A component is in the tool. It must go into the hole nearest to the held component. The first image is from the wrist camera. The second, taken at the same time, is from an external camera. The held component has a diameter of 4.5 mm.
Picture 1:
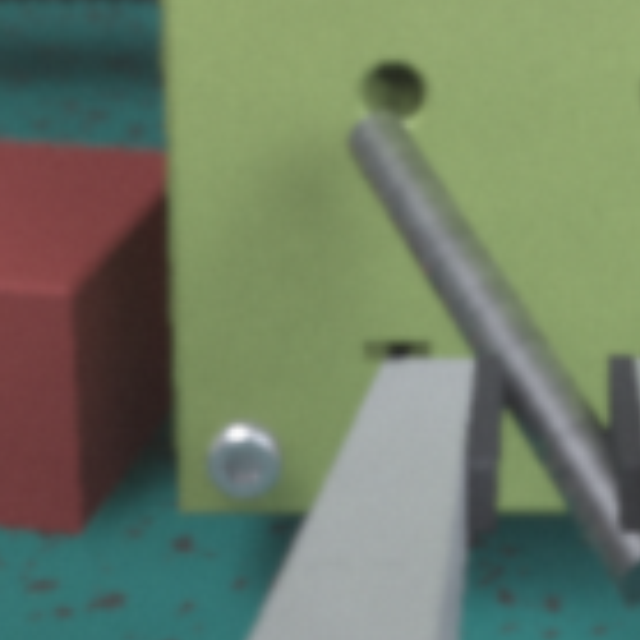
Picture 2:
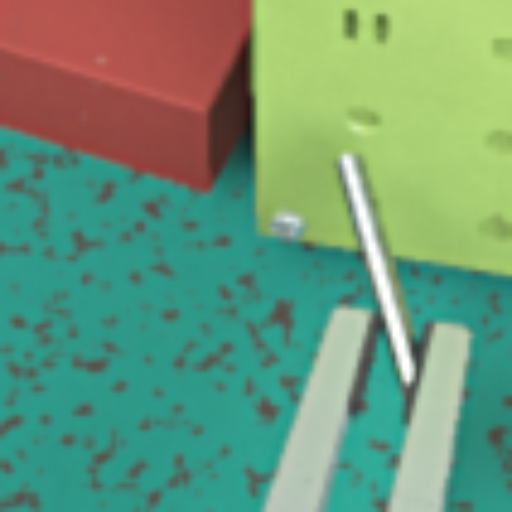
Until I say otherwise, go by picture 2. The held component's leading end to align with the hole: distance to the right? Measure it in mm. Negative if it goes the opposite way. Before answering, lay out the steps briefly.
Tip at (349, 160), hole at (363, 120)
Gap along the axis ≈ 8.0 mm
Pushed straight in, it lands at (359, 120)
Its miss has a component of 4.1 px to the left
Scale that way ≈ 6.4 px/mm
Offset = 4.1 / 6.4 = 0.6 mm
=> +0.6
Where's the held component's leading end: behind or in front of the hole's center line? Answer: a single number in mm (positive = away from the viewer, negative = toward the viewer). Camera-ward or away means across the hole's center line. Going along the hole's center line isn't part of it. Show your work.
Picture 2: tip at (349, 160), hole at (363, 120)
Picture 1: tip at (375, 137), hole at (392, 96)
Let g be the gap along the axis, d the offset away from picture 2's camera, and s the offset to the right in picture 2
s ≈ -0.6 mm
In picture 2 it looks 6.5 mm out along the axis: 0.79 g + 0.61 d = 6.5
In picture 1 it looks 3.1 mm out along the axis: 0.35 g + 0.93 d - 0.07 s = 3.1
Solving: g = 8.0 mm, d = 0.3 mm
=> +0.3
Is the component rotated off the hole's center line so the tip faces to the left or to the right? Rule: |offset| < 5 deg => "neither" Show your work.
Tip at (349, 160)
30 mm back along its center line: (401, 340)
If it were straight, that would be at (311, 318)
The difference has a component of 94.0 px to the right
At about 6.68 px/mm, that's 94.0 / 6.68 = 14.1 mm
Its back end leans asin(14.1 / 30) = 28° that way, so its tip points to the left
=> Left
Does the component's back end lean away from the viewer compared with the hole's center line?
Yes
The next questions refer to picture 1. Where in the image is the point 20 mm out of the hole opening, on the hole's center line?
(371, 201)
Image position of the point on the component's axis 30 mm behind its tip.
(558, 423)
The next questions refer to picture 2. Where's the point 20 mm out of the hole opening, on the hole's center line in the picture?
(338, 222)
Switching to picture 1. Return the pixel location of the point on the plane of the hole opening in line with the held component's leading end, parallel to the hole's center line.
(383, 98)
